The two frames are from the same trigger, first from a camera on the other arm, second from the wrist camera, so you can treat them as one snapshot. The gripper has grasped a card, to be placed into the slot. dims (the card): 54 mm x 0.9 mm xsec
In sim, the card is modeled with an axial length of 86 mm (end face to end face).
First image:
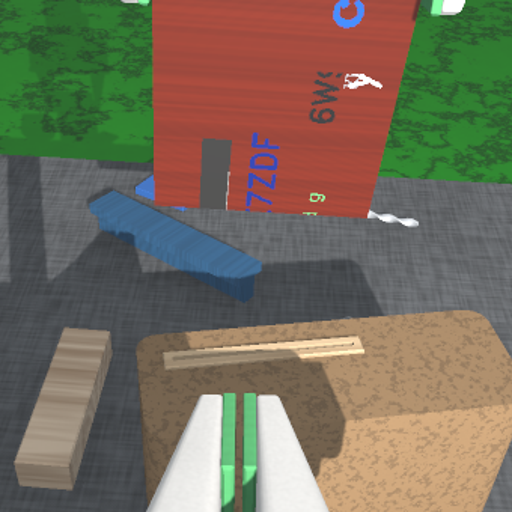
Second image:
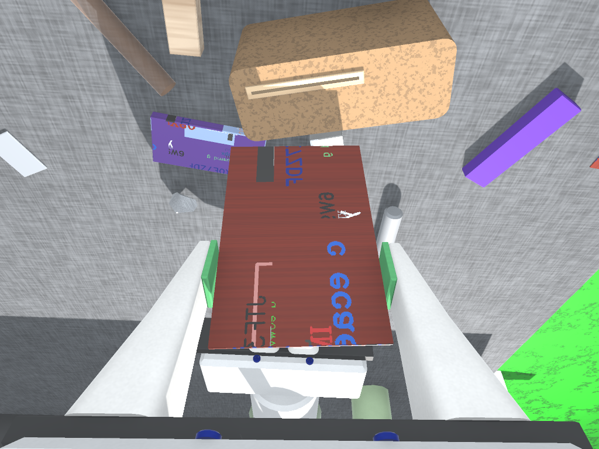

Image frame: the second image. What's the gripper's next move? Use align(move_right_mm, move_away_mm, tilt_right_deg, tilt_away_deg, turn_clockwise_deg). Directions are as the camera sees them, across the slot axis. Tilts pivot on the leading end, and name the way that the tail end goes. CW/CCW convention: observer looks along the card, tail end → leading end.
align(3.8, -2.0, -2, -6, -9)

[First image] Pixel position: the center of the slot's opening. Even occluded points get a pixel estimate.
(264, 350)

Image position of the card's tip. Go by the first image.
(261, 211)

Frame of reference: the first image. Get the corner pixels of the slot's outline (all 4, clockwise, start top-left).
(174, 356), (350, 341), (352, 345), (175, 360)

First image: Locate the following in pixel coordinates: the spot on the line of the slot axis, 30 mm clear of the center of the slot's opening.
(271, 268)

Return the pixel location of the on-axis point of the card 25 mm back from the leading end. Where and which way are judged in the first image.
(271, 124)

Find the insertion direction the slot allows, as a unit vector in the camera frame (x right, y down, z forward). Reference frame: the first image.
[-0.04, 0.73, 0.68]

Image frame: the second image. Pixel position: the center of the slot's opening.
(304, 85)

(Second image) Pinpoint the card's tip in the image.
(295, 146)

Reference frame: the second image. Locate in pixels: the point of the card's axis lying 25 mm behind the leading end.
(296, 190)

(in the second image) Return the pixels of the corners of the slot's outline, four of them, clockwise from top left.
(252, 91), (357, 76), (357, 79), (253, 94)

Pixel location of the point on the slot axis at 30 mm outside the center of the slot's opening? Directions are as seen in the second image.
(304, 118)

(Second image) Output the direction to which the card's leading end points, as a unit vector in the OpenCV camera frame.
[-0.03, -0.80, 0.60]

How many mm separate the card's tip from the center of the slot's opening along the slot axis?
49.2 mm

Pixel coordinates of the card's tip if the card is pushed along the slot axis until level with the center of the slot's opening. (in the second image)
(296, 89)

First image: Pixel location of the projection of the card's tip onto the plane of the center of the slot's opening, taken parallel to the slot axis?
(252, 354)

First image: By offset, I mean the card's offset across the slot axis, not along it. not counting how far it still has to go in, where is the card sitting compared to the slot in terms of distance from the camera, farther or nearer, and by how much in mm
nearer, 2.2 mm

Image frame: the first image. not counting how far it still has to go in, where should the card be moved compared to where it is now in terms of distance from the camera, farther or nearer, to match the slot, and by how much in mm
farther, 2.2 mm
